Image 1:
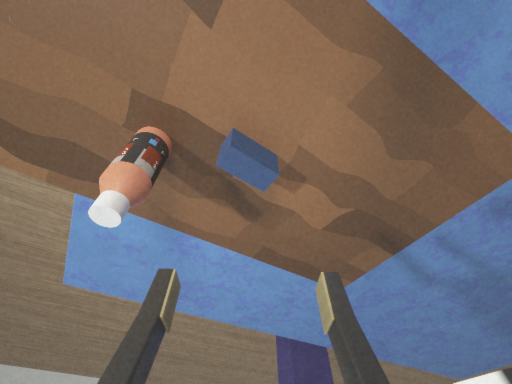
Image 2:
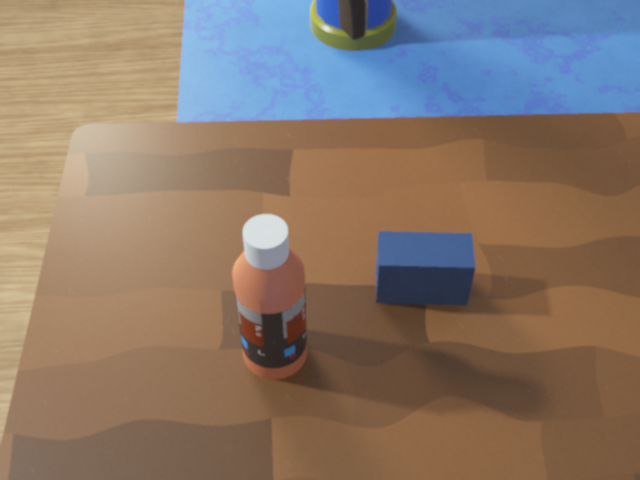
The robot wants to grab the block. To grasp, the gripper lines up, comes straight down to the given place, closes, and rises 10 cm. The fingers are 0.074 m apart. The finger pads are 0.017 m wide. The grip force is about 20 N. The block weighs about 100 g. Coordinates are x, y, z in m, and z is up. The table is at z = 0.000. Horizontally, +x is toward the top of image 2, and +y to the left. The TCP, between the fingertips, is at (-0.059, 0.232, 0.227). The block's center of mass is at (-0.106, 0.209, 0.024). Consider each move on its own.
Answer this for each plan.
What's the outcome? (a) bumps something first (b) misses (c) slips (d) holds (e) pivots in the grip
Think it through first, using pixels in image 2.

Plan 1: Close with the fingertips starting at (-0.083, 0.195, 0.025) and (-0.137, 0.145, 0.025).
Open fingertips: (438, 244) and (511, 300)
Their height above the table: 0.025 m
Way in: clear.
The fingers overlap it by 0.023 m from their tips.
They meet a corner or a slope.
That's too steep for friction to hold.
Answer: c

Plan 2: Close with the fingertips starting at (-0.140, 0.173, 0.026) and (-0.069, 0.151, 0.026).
Open fingertips: (475, 303) and (492, 230)
Their height above the table: 0.026 m
Way in: clear.
The fingers overlap it by 0.022 m from their tips.
They meet a corner or a slope.
That's too steep for friction to hold.
Answer: c
